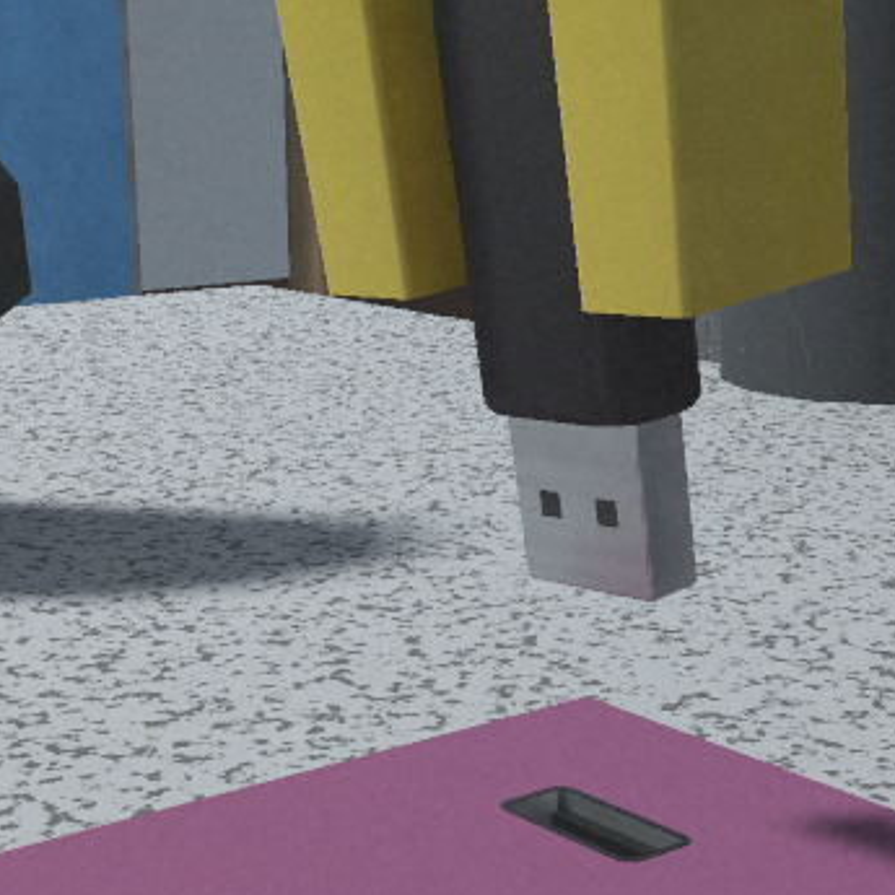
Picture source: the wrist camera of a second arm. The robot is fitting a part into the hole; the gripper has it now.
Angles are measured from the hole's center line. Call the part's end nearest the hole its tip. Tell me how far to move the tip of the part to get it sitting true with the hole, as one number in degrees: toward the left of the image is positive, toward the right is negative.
8°

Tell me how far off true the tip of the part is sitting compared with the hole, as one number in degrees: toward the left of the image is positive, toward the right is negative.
-8°

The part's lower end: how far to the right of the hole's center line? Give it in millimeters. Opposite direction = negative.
+0.8

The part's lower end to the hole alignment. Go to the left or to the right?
Left

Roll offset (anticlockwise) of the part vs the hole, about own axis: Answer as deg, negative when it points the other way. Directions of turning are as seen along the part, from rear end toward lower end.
+2

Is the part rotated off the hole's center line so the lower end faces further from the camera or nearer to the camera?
Further

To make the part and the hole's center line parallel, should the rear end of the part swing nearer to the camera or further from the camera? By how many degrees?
Further, 2°
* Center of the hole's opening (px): (594, 823)
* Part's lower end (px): (611, 581)
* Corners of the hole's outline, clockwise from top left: (506, 805), (561, 788), (685, 841), (629, 860)
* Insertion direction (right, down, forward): [-0.02, 0.94, 0.34]
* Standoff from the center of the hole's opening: 17.2 mm
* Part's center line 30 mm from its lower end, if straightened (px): (623, 115)
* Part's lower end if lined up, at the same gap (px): (599, 584)
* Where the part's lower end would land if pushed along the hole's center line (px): (605, 818)
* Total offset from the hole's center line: 1.2 mm
